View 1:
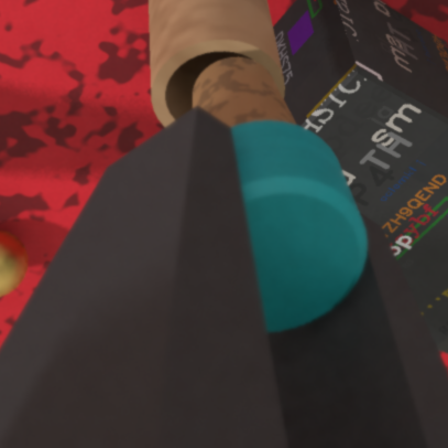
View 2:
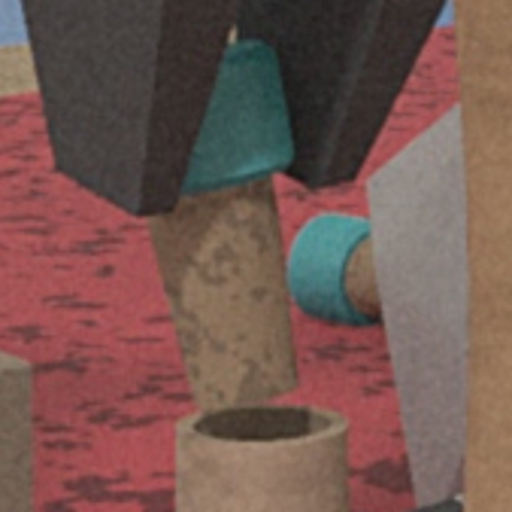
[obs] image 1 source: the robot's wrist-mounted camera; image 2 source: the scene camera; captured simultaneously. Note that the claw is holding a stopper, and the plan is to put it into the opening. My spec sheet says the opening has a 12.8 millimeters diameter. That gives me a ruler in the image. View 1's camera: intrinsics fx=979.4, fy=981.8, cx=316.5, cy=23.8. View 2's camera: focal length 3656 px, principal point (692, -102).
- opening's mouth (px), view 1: (218, 94)
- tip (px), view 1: (234, 94)
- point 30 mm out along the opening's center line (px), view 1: (242, 290)
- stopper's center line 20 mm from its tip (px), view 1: (258, 188)
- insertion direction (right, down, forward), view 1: [-0.16, -0.56, 0.81]
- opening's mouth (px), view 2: (262, 424)
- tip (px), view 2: (247, 395)
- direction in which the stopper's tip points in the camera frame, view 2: [0.18, 0.98, 0.07]
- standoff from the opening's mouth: 2 mm
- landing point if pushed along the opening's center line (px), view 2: (247, 419)
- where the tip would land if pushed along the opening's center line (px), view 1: (232, 82)
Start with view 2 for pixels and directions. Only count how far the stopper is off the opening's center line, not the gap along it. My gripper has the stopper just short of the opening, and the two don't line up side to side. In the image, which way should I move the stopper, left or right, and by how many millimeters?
Right, 1 mm
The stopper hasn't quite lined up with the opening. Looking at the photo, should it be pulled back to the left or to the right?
It should be pulled back to the right.
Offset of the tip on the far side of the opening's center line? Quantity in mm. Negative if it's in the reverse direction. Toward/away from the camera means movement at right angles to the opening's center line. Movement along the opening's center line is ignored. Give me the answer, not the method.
2
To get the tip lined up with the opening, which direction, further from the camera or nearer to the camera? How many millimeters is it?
2 mm nearer
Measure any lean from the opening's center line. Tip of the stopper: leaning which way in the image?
Right
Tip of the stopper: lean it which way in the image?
Left
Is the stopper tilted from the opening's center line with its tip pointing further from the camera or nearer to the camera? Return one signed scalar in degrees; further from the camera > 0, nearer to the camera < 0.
-3
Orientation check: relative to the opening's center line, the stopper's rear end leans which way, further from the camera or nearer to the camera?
further
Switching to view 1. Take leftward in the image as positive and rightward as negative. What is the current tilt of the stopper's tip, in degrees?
3°
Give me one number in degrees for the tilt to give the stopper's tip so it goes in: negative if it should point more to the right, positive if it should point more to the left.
-3°
